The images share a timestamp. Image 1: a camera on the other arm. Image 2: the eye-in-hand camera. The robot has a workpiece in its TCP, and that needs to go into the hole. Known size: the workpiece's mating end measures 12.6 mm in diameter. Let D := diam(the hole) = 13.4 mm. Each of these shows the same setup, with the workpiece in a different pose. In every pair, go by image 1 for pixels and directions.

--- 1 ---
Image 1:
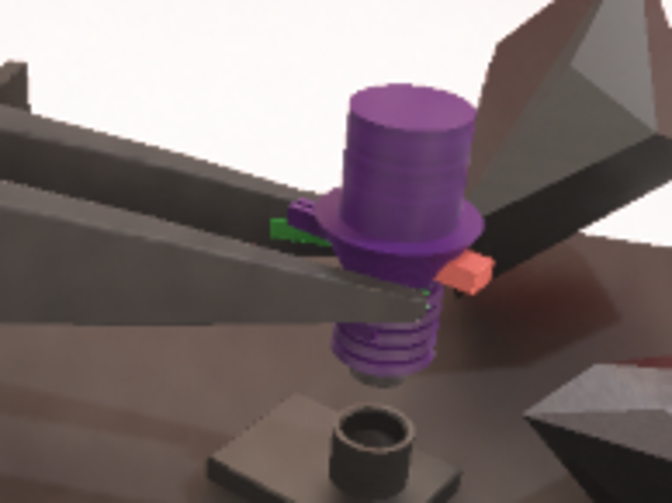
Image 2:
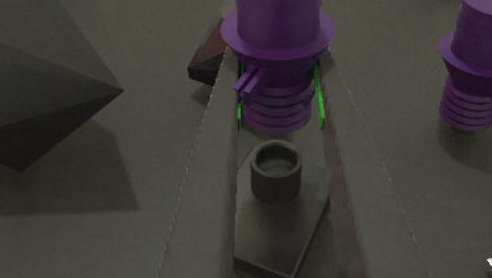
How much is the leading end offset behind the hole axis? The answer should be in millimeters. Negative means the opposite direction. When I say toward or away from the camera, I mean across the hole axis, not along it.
-0.1
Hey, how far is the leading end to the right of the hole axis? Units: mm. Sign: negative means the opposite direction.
-0.2
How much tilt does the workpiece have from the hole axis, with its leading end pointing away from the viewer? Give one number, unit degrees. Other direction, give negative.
0
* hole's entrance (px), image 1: (373, 426)
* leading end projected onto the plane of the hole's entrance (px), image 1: (372, 427)

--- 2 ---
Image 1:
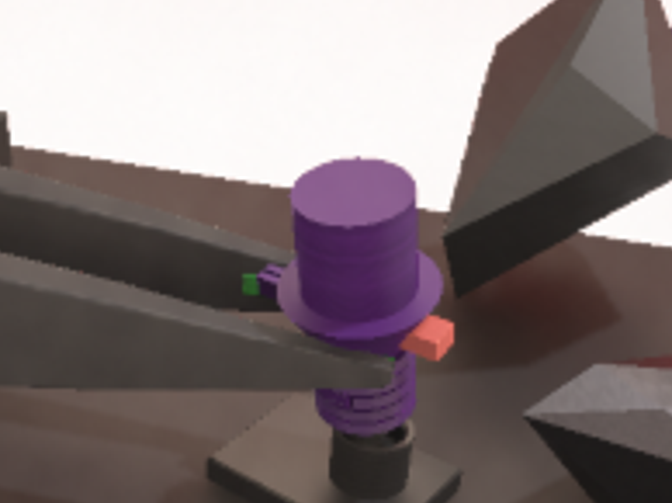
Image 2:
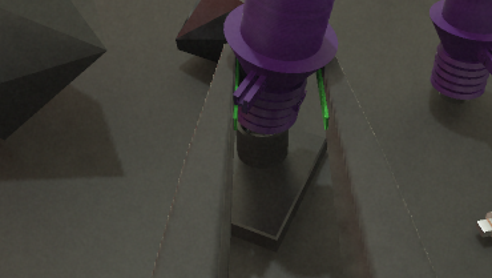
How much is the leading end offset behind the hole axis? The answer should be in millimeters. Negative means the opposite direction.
0.3
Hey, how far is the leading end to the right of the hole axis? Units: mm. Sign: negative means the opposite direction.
-1.6
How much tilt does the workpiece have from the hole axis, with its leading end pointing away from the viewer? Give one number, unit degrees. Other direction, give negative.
9
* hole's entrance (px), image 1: (373, 426)
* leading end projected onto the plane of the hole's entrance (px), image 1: (365, 425)

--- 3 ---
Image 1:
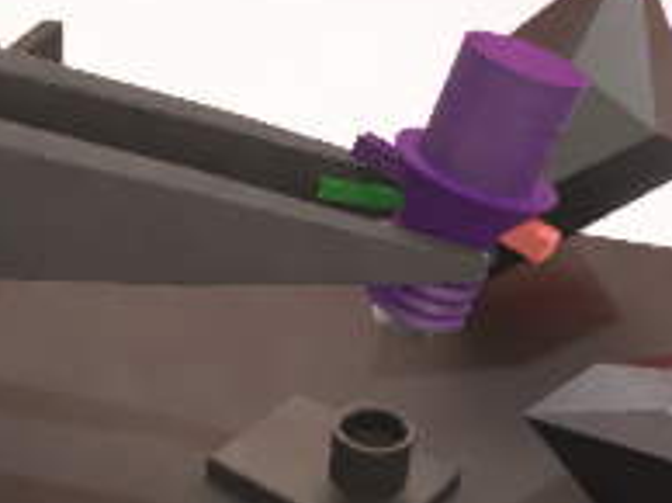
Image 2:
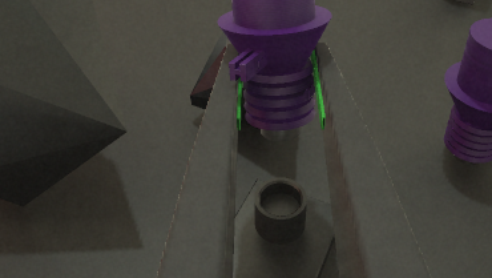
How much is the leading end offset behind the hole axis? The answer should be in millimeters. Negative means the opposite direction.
-0.1
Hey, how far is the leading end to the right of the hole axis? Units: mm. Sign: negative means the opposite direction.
3.4
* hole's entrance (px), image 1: (373, 426)
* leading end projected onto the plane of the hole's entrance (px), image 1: (389, 429)

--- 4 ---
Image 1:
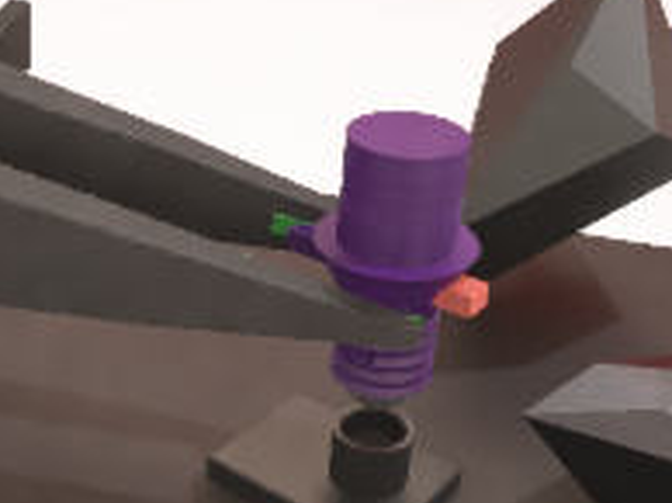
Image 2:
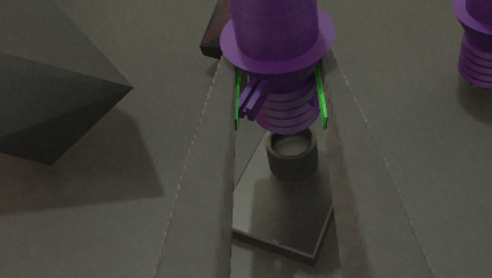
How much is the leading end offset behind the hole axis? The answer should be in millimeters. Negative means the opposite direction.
0.0
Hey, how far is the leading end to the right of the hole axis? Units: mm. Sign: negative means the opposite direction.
-0.1
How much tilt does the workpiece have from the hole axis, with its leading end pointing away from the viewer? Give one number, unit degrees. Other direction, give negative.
0
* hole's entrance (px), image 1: (373, 426)
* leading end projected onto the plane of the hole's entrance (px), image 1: (373, 426)

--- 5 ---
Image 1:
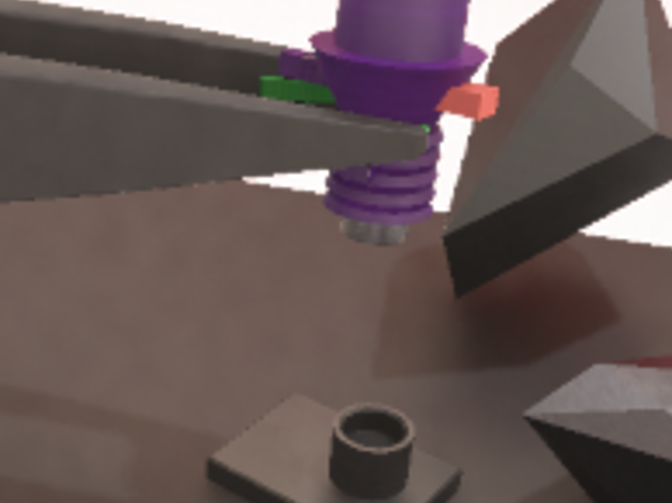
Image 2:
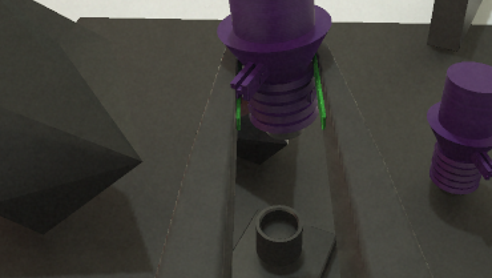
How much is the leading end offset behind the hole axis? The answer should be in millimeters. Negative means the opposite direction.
-0.9
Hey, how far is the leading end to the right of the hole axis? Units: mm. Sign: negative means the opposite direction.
-4.2
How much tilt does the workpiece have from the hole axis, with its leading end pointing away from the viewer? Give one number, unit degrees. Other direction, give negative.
-6
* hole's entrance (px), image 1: (373, 426)
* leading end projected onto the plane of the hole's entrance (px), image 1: (353, 427)
